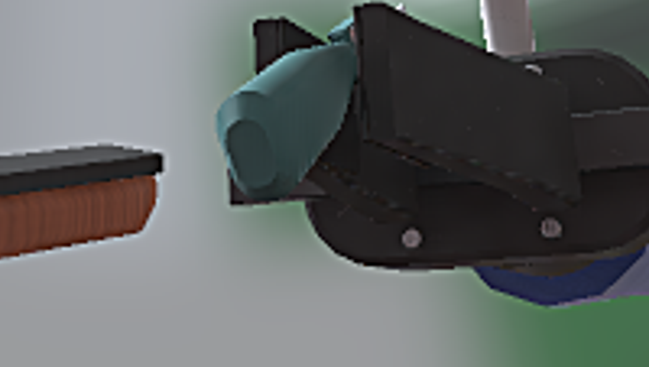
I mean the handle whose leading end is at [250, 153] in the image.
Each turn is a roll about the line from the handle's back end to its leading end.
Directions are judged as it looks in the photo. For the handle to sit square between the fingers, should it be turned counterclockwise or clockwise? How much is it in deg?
10° clockwise
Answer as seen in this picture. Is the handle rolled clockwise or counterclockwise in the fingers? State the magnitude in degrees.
10° counterclockwise
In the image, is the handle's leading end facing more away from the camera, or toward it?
Toward
